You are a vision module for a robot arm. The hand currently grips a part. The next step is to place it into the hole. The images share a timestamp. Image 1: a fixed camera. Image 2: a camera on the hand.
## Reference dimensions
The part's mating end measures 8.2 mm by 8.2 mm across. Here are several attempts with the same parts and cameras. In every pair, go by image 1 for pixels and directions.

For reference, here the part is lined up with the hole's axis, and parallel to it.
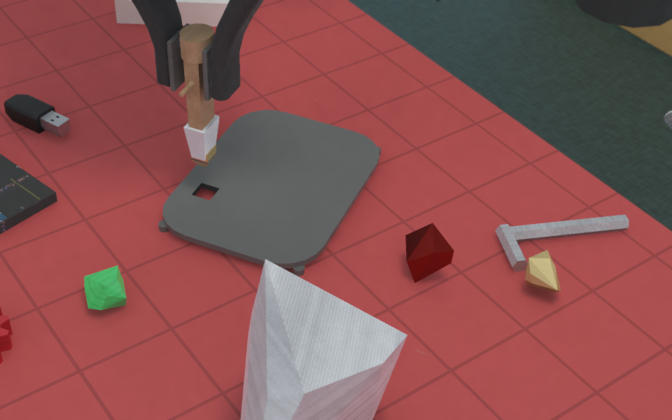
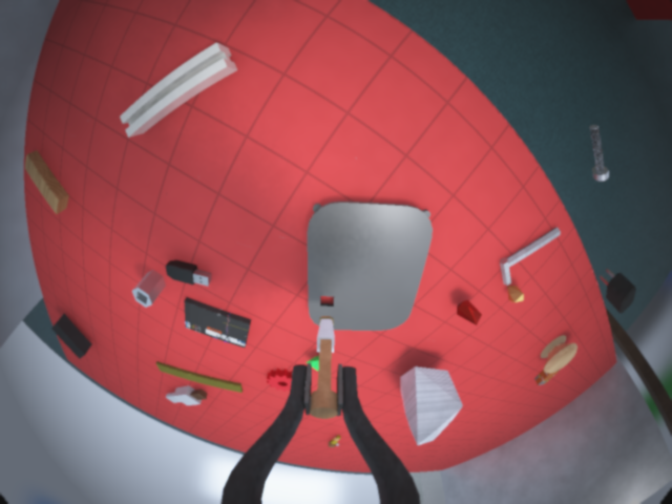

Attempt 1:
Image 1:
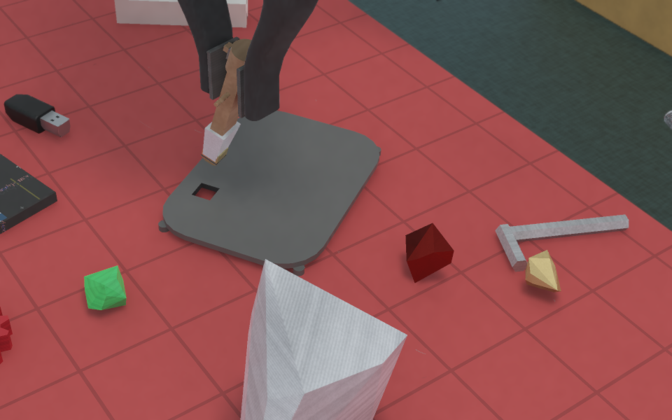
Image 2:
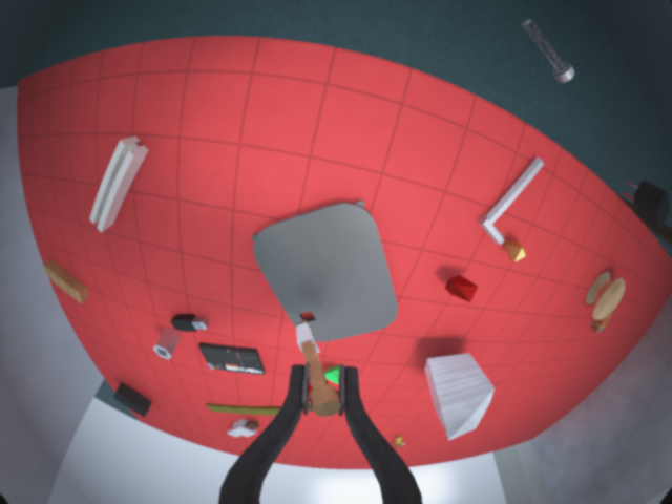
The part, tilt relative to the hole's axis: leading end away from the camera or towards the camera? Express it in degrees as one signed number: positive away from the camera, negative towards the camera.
9

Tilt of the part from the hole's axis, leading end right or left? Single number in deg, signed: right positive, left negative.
-15

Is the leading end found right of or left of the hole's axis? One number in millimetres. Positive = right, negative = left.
3.4

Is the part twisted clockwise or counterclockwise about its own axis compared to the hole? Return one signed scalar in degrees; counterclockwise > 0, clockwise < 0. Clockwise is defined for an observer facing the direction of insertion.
-5
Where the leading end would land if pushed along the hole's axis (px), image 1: (212, 183)
